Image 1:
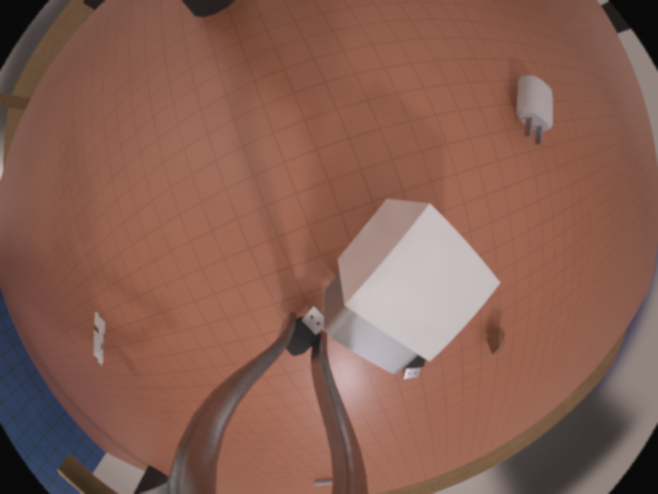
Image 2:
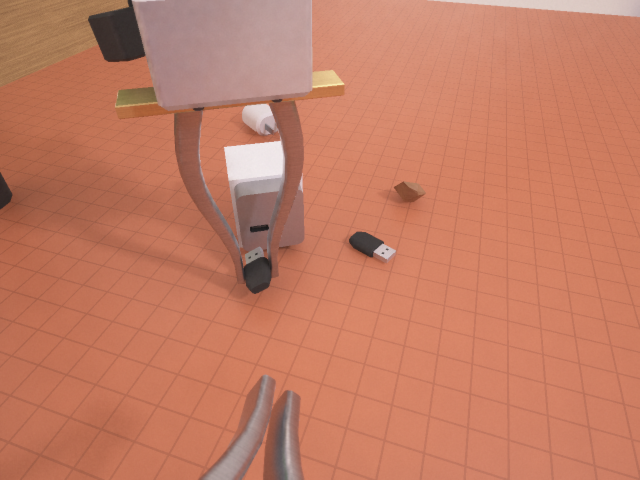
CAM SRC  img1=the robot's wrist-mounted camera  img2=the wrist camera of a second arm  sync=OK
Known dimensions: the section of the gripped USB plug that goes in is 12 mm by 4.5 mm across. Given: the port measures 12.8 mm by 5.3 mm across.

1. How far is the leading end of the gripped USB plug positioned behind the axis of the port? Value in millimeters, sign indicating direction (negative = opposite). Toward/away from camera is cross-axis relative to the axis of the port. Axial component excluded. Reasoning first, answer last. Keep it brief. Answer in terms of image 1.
Image 1: tip at (322, 312), port at (344, 315)
Image 2: tip at (253, 252), port at (259, 228)
Let g be the gap along the axis, d the offset away from image 1's camera, and s the offset to the right in image 1
s ≈ -9.6 mm
In image 1 it looks 7.4 mm out along the axis: 0.94 g - 0.34 d - 0.01 s = 7.4
In image 2 it looks 15.0 mm out along the axis: 0.63 g + 0.74 d - 0.22 s = 15.0
Solving: g = 10.8 mm, d = 8.3 mm
Final answer: +8.3
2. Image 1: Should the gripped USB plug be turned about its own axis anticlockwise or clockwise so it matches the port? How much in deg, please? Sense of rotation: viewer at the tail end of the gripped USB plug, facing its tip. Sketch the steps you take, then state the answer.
Across its tip, its midline runs from (315, 305) to (330, 320)
Matched to the port, that would run from (314, 306) to (331, 318)
So it's rolled about 26° anticlockwise
Final answer: 26 degrees clockwise
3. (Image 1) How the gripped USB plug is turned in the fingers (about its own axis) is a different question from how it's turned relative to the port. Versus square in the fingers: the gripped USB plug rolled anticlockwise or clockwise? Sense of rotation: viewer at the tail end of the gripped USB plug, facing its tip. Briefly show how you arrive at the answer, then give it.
Across its tip, its midline runs from (315, 305) to (330, 320)
Square in the fingers, that would run from (314, 306) to (331, 318)
So it's rolled about 26° anticlockwise
Final answer: Anticlockwise
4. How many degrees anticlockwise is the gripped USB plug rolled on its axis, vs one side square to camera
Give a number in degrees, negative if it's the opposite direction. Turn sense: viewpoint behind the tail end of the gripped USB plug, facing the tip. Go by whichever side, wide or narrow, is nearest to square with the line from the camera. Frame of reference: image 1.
+8
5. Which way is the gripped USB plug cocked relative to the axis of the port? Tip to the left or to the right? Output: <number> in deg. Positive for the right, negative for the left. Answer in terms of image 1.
0
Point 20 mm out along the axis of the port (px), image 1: (320, 340)
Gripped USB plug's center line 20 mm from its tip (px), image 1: (302, 335)
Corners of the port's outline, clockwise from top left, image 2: (249, 226), (268, 224), (269, 230), (250, 232)
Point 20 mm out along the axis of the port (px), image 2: (263, 247)
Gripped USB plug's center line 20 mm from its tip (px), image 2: (257, 272)
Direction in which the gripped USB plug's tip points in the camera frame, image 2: [-0.23, -0.64, 0.73]
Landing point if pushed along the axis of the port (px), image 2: (252, 241)
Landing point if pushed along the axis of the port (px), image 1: (334, 299)
